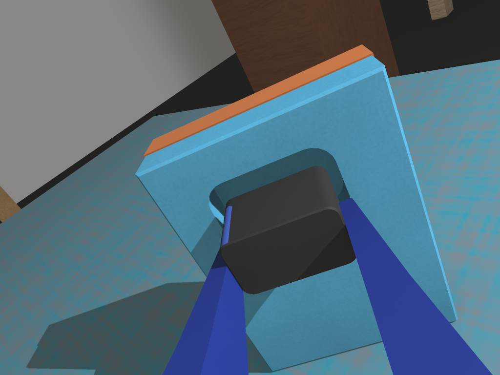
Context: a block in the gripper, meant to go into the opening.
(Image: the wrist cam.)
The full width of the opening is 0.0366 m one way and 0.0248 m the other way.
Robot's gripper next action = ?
It's lined up and straight, so slide it straight in.

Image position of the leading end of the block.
(283, 206)

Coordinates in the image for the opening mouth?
(279, 203)

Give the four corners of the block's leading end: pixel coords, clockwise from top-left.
(222, 201), (322, 161), (343, 212), (248, 246)

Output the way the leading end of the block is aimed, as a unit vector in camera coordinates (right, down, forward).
[0.01, -0.50, 0.87]

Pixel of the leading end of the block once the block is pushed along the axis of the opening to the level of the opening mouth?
(283, 204)
